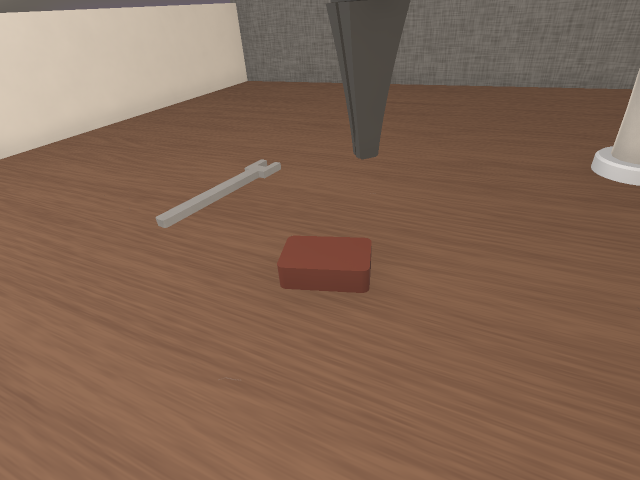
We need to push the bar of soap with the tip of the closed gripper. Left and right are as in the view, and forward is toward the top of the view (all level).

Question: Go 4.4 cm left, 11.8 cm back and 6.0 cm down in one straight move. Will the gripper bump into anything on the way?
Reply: No
